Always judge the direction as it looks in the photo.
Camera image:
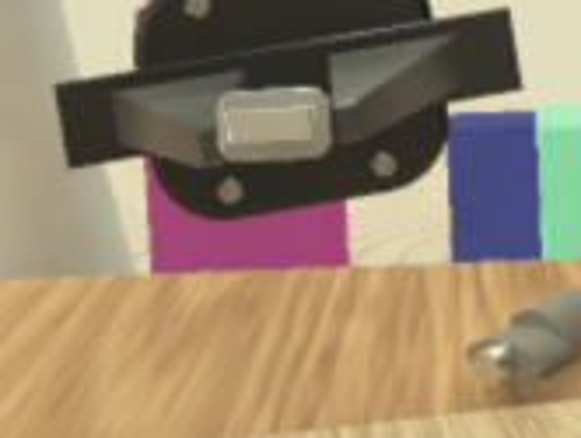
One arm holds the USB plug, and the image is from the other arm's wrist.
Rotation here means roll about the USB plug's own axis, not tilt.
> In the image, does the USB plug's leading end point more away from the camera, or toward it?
toward

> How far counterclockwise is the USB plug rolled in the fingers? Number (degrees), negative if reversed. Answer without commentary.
-6.7
